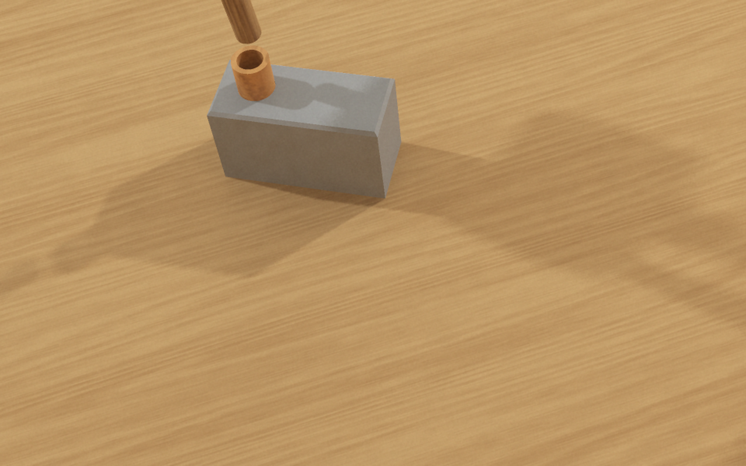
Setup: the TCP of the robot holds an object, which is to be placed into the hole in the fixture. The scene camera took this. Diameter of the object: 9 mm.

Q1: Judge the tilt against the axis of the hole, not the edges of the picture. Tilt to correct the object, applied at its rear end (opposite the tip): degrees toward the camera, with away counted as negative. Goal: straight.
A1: -5.1°

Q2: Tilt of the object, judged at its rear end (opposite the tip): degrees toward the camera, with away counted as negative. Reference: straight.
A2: 5.1°

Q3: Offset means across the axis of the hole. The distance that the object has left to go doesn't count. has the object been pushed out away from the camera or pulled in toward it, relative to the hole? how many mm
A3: pushed out away from the camera, 3.3 mm

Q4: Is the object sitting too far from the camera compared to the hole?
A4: Yes

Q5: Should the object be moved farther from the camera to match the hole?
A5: No

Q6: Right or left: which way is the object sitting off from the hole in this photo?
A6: right

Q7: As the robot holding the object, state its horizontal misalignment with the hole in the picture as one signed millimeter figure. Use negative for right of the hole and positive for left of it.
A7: -1.7 mm

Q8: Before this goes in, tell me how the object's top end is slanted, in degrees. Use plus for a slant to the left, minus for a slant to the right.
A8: +4.9°

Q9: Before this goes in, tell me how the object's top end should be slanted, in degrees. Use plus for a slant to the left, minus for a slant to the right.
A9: -4.9°
